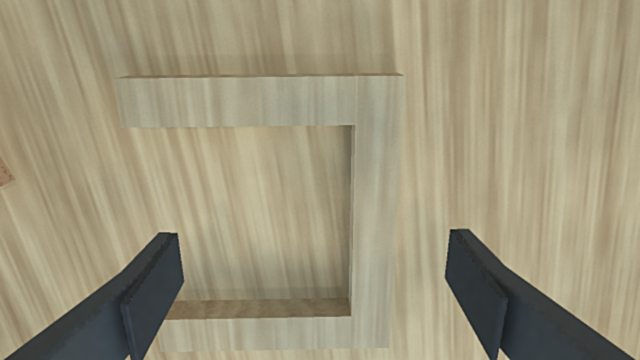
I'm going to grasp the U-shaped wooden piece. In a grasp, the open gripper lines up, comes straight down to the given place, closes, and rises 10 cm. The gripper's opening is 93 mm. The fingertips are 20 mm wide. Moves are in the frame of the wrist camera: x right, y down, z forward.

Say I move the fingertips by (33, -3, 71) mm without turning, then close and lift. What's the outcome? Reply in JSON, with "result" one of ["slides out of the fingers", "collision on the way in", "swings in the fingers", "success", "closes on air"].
{"result": "success"}

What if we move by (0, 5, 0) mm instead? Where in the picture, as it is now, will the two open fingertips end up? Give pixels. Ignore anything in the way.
(181, 270) and (446, 266)

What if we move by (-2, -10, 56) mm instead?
(217, 214) and (406, 212)

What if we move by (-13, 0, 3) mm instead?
(148, 255) and (408, 252)

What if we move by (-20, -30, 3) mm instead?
(127, 171) and (388, 169)

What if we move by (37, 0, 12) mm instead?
(289, 250) and (531, 247)

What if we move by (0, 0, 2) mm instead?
(183, 256) and (445, 252)

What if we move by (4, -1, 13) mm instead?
(203, 249) and (445, 246)

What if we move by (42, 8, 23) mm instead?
(303, 265) and (530, 262)
